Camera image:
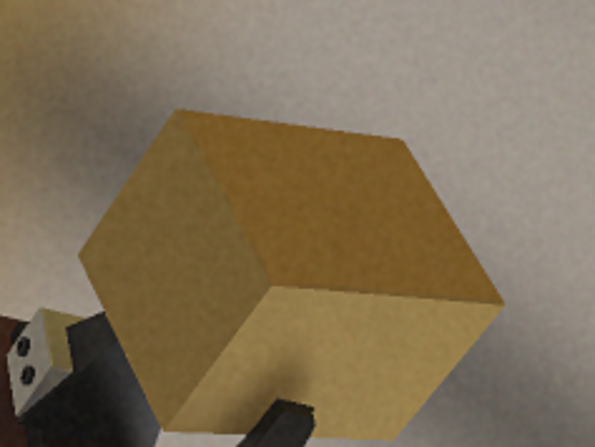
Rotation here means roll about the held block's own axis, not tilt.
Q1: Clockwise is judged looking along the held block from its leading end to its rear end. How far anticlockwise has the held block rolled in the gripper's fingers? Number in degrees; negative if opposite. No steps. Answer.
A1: 13

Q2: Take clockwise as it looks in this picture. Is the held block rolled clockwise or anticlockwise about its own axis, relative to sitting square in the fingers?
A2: Anticlockwise
